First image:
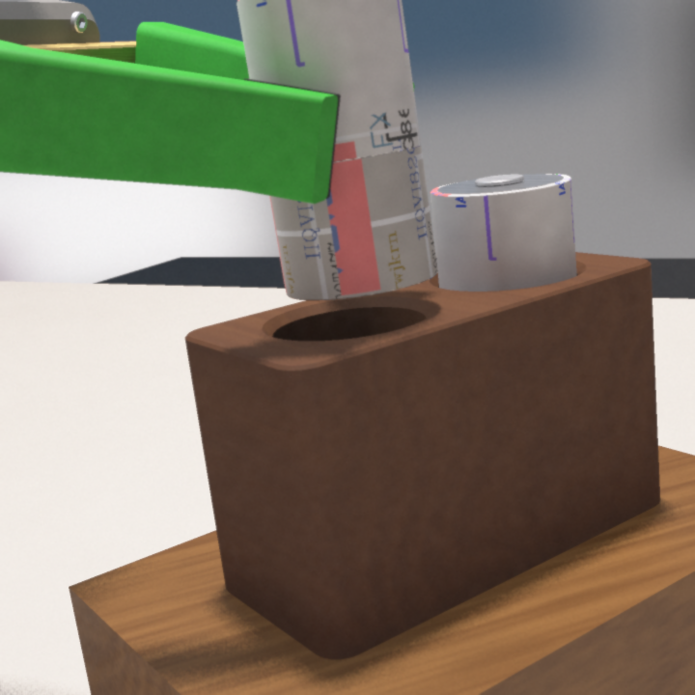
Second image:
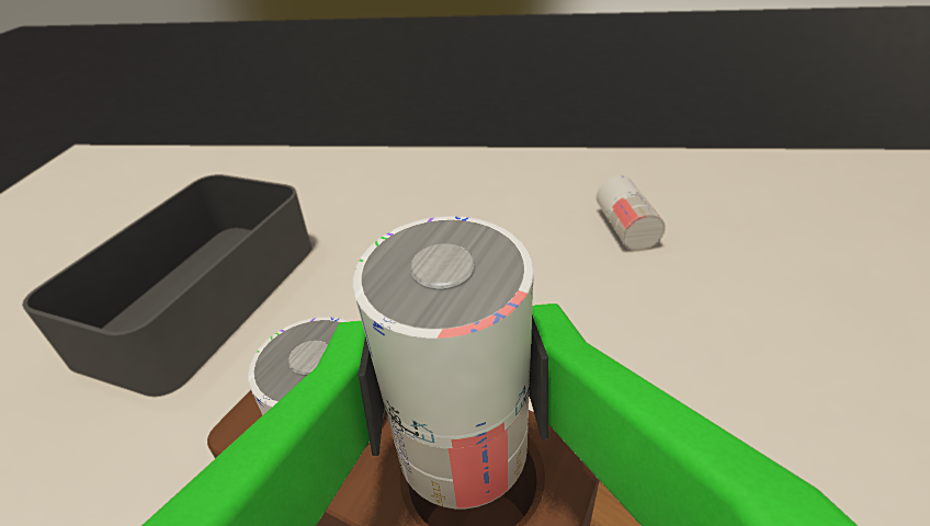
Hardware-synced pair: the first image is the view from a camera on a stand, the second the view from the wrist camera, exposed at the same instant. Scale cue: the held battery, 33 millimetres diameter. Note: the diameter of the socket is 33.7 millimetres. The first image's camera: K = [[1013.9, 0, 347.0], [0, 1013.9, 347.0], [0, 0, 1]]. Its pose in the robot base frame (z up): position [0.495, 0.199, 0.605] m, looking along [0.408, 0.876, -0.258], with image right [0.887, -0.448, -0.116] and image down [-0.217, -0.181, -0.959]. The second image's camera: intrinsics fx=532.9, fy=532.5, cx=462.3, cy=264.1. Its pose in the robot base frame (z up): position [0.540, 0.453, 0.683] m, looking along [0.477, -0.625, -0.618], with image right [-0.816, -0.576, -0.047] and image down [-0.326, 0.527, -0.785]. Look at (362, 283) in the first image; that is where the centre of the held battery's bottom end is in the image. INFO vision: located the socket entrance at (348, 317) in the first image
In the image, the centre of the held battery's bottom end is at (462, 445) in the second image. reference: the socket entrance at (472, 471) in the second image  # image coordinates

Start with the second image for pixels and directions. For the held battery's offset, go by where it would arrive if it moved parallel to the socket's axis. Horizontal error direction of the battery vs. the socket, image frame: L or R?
L
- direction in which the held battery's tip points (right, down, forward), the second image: [0.06, 0.75, 0.65]
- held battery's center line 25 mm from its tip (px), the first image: (344, 167)
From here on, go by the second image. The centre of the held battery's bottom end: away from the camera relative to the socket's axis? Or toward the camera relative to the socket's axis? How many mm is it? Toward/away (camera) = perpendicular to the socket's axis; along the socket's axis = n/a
away, 3 mm
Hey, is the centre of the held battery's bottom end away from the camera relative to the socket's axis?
yes
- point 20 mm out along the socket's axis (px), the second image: (468, 425)
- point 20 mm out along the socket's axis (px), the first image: (337, 226)
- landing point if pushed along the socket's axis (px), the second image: (463, 460)
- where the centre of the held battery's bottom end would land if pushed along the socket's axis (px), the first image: (365, 314)
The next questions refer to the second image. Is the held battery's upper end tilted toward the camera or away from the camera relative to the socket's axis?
toward
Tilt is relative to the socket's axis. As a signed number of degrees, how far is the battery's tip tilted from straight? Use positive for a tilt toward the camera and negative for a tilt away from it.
-3°
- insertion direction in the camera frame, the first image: [0.12, 0.96, 0.26]
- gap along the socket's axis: 7 mm
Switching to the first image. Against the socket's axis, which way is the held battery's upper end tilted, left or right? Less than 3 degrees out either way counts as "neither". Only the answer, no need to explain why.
neither
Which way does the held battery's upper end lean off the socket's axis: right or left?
left
